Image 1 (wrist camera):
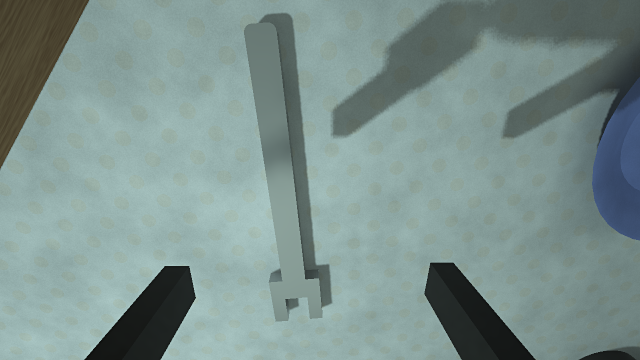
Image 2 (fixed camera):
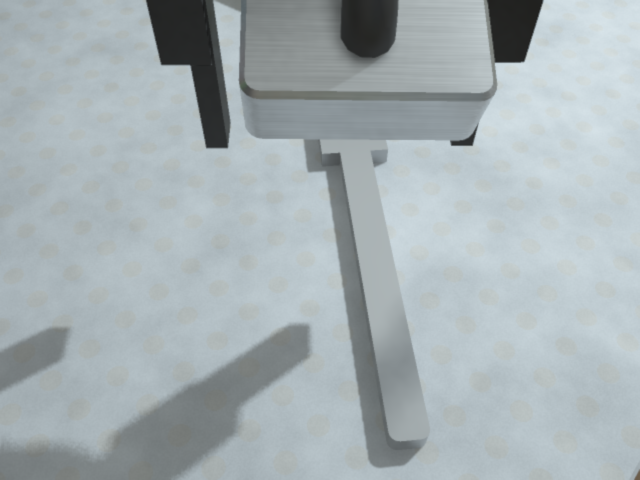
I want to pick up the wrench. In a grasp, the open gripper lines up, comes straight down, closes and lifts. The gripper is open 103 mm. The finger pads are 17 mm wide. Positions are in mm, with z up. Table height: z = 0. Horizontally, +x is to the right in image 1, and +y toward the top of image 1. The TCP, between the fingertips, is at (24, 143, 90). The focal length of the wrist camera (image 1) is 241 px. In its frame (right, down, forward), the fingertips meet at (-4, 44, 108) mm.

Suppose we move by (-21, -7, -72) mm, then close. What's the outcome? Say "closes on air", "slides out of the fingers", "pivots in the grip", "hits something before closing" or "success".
closes on air
